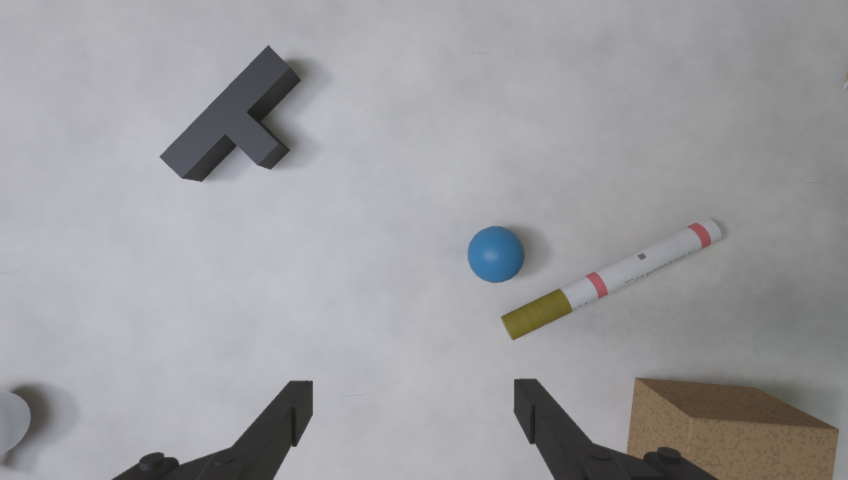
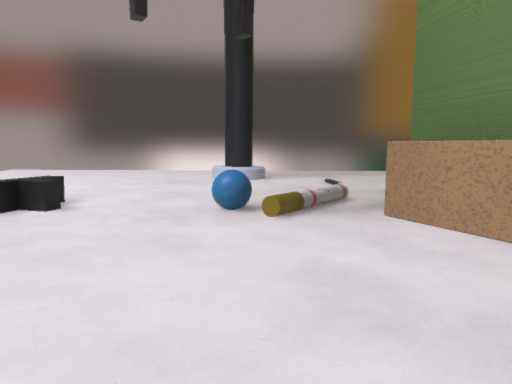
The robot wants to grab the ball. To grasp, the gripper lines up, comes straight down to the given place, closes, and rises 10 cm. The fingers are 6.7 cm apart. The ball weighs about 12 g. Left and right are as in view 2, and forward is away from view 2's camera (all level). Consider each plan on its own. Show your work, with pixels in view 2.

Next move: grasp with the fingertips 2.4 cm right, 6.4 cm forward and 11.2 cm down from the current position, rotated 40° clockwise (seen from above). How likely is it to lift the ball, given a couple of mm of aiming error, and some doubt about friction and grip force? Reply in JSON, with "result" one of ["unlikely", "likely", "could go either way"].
Open fingertips: [196, 185] and [273, 187]
Their height above the table: 1.9 cm
Way in: clear.
The fingers overlap it by 1.5 cm from their tips.
Width at the pads: 3.2 cm
Once gripped, the pads press on it about 15° from head-on.
Weight: about 12 g
Center of mass: [231, 189], 0.7 cm horizontally from the middle of where it's gripped
The pads can hold that.
Answer: {"result": "likely"}

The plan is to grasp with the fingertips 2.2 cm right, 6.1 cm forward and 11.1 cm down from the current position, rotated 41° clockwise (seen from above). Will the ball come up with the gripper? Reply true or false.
Open fingertips: [194, 184] and [271, 187]
Their height above the table: 2.0 cm
Way in: clear.
The fingers overlap it by 1.4 cm from their tips.
Width at the pads: 3.2 cm
Once gripped, the pads press on it about 10° from head-on.
Weight: about 12 g
Center of mass: [231, 189], 0.3 cm horizontally from the middle of where it's gripped
The pads can hold that.
Answer: true
